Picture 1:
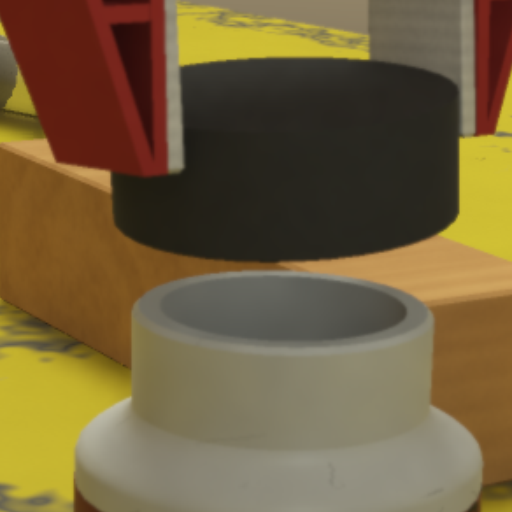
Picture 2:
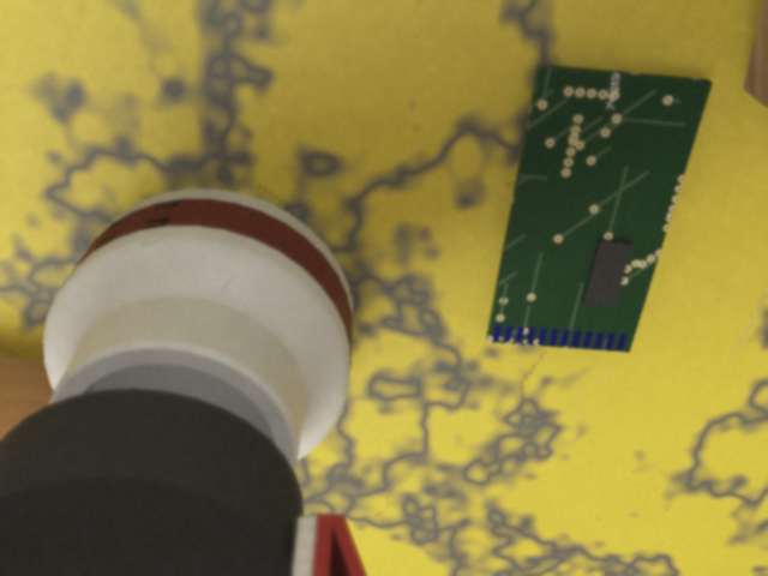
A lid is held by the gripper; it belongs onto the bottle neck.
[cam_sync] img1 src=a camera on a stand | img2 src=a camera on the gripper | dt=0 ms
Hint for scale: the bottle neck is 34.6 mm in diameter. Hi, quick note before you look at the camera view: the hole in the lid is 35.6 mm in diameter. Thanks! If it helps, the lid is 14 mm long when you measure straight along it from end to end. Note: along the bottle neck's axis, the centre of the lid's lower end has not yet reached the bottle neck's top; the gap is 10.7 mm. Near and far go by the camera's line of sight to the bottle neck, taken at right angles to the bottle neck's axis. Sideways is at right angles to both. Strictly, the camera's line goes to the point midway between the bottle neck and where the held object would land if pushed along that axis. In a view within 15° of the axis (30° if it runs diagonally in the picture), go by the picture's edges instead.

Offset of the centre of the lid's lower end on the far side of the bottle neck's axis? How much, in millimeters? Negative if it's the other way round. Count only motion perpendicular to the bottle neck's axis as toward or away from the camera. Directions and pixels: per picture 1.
1.1
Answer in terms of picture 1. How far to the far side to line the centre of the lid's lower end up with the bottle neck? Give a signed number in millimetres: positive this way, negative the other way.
-1.1
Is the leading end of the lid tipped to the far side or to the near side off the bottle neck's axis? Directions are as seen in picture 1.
Far side
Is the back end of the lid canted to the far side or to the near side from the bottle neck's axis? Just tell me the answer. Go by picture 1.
Near side
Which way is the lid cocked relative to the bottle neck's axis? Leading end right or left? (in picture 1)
Right
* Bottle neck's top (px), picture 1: (284, 306)
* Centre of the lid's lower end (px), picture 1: (287, 213)
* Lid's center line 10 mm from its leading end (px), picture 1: (284, 127)
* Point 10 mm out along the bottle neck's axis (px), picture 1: (286, 221)
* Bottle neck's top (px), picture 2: (172, 446)
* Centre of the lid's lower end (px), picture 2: (147, 510)
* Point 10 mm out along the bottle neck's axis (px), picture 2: (154, 501)
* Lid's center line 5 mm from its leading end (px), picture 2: (139, 541)
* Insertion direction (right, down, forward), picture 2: [0.00, -0.51, 0.86]
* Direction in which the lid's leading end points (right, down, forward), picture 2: [-0.07, -0.51, 0.86]
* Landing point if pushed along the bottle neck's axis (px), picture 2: (167, 451)
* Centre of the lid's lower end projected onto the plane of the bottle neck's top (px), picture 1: (285, 304)
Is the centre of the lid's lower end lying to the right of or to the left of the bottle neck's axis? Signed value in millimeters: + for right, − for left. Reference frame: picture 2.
-0.4
